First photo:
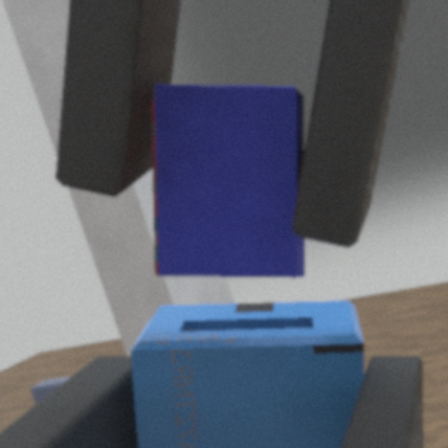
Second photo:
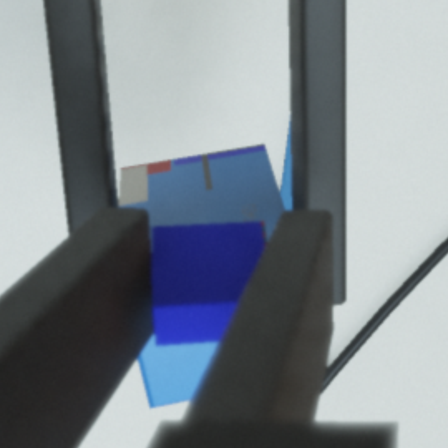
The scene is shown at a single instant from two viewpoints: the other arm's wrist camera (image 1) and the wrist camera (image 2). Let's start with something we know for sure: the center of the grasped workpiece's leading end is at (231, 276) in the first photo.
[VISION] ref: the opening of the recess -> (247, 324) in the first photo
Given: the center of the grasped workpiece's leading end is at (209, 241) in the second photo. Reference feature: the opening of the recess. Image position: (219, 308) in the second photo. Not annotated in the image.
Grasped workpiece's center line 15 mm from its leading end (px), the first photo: (229, 151)
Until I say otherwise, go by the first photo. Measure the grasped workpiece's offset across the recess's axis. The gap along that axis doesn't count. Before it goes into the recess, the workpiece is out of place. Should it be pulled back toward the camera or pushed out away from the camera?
Pushed out
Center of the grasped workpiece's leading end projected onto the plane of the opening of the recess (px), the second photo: (206, 220)
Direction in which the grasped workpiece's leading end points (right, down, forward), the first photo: [-0.01, 0.99, 0.13]
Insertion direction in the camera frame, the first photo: [0.00, 0.96, 0.27]
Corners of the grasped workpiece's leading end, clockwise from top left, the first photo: (154, 276), (168, 275), (304, 277), (297, 277)
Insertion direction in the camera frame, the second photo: [-0.23, -0.42, 0.88]
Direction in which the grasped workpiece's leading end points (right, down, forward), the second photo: [-0.20, -0.55, 0.81]
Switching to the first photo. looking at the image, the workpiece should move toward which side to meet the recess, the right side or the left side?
the right side
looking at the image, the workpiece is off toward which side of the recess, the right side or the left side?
the left side
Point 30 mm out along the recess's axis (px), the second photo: (231, 398)
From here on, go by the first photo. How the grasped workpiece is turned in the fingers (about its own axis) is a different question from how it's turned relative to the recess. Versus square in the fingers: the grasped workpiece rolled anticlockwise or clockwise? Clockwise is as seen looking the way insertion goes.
Clockwise
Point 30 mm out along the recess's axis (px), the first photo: (235, 99)
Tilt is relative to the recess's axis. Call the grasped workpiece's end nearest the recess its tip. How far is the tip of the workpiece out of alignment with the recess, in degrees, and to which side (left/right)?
2 degrees, left
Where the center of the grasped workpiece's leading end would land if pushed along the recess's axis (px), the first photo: (235, 350)
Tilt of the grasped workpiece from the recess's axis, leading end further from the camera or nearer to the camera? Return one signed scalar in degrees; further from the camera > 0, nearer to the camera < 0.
-8
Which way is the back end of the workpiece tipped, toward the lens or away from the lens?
Away from the lens
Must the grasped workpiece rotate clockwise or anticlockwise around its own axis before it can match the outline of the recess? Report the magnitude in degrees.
8° anticlockwise
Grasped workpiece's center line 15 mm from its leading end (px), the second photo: (213, 294)
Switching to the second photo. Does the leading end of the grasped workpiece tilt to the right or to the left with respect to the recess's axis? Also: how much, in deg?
1° right
